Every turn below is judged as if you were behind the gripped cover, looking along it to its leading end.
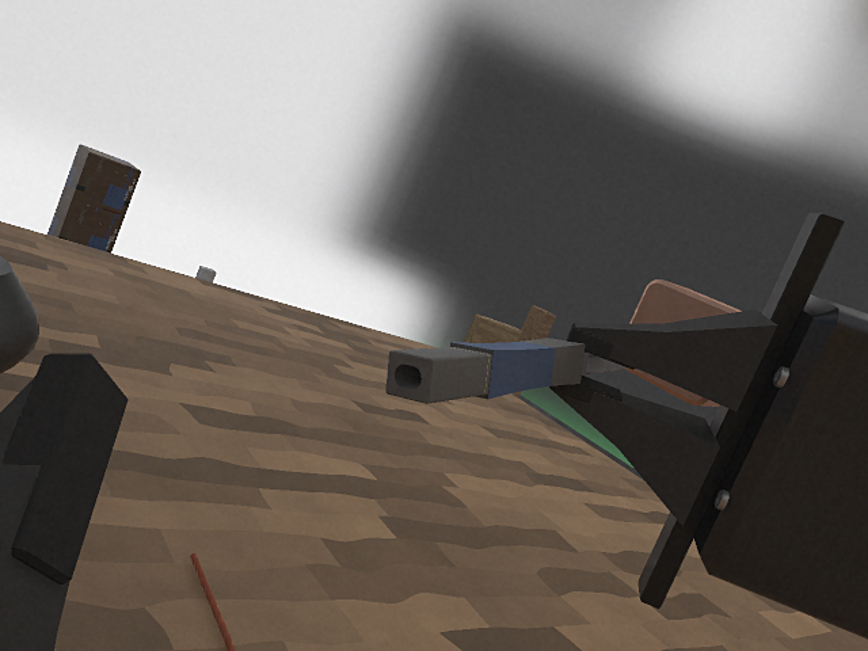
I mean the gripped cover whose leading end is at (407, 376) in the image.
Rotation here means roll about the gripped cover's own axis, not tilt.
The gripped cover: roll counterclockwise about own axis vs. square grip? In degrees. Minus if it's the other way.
-15.8

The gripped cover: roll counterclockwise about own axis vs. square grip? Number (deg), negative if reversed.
-15.8
